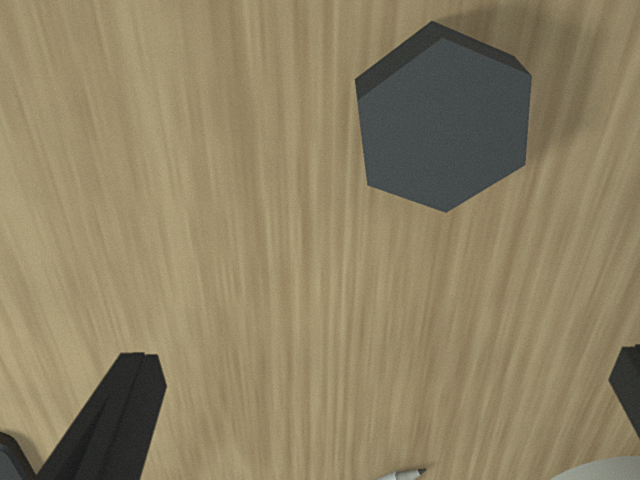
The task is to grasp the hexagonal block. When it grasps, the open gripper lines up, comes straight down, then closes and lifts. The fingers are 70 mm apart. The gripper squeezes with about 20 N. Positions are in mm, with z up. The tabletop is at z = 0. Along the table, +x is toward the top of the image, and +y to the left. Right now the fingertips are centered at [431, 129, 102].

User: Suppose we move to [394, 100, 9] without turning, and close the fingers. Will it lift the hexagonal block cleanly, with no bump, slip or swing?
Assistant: No

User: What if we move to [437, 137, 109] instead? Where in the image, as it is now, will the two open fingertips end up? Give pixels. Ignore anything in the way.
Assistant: [93, 380] and [594, 372]

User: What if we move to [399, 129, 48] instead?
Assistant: [230, 295] and [490, 290]

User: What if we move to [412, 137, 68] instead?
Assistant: [177, 311] and [485, 305]

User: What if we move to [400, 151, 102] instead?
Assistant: [75, 478] and [444, 474]

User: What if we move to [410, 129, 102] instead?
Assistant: [184, 448] and [576, 443]
